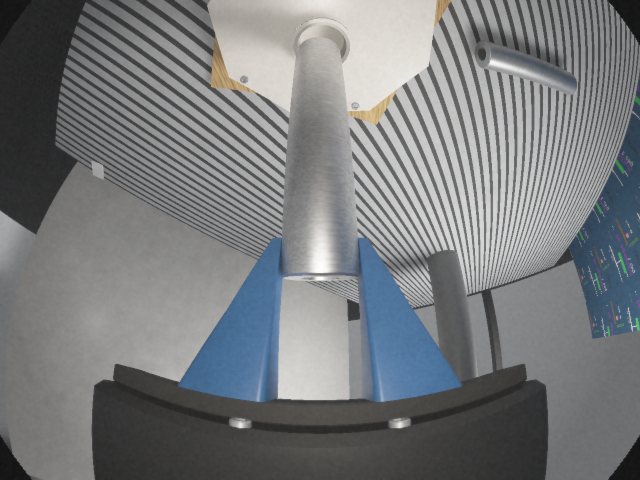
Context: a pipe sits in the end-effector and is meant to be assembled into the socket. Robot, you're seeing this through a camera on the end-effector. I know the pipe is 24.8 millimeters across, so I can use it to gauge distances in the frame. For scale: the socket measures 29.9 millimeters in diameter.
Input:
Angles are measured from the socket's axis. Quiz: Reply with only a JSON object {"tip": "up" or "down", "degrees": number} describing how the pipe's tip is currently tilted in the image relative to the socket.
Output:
{"tip": "up", "degrees": 16}

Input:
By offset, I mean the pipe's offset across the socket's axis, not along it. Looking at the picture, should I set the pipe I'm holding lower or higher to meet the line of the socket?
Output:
higher

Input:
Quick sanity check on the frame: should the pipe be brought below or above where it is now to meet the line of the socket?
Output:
Above

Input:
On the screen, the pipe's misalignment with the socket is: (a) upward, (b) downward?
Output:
(b) downward

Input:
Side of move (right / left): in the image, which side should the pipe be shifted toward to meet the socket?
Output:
Right

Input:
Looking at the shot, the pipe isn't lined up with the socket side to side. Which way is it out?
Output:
Left
